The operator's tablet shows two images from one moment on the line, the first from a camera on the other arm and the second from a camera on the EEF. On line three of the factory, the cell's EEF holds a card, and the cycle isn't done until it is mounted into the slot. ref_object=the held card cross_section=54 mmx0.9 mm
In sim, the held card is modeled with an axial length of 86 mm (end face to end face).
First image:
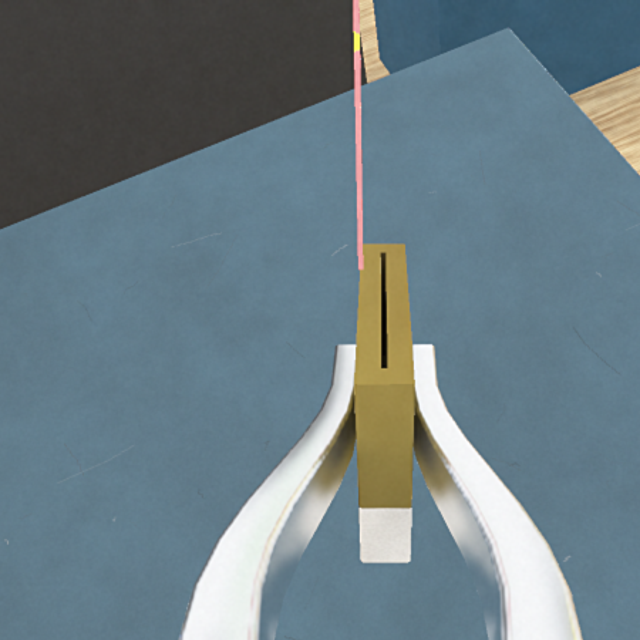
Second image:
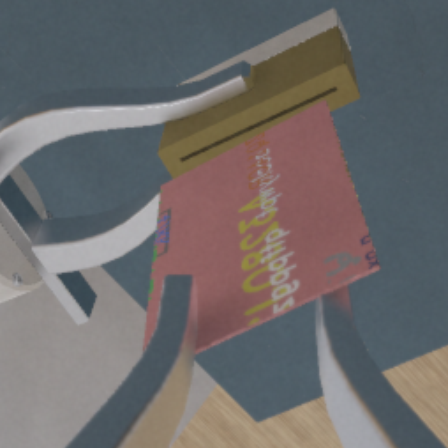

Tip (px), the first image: (360, 221)
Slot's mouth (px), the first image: (383, 301)
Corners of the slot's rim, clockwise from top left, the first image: (380, 253), (385, 253), (387, 365), (380, 365)
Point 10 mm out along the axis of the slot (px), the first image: (383, 264)
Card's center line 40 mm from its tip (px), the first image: (357, 19)
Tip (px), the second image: (241, 144)
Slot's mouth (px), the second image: (256, 125)
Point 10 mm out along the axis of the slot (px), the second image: (255, 139)
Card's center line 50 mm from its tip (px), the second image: (248, 233)
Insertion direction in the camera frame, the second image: [0.05, -0.57, 0.82]
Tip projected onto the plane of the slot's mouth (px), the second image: (244, 114)
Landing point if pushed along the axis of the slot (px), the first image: (362, 305)

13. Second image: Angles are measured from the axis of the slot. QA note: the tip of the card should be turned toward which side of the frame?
Right

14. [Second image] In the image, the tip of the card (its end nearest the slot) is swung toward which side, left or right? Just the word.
left

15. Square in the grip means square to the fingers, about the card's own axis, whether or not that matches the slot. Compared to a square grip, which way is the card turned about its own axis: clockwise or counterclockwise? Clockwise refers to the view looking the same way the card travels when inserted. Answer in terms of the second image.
Counterclockwise

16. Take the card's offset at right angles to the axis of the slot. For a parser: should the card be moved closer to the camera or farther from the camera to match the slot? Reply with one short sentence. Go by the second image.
It should be moved farther from the camera.

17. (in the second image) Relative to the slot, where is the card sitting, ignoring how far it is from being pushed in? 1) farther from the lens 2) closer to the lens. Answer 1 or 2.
2

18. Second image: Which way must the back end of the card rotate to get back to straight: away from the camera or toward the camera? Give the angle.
Away from the camera, 1.8°

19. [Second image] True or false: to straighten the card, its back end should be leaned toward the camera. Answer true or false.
false

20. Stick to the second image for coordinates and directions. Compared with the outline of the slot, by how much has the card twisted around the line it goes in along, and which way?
Anticlockwise, 1.6°.

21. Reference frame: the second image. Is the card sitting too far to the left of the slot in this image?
Yes

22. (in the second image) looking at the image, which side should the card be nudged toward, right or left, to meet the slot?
right

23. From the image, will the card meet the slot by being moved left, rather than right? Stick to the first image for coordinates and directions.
No

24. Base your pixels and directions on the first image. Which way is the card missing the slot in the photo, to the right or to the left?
It's missing it to the left.
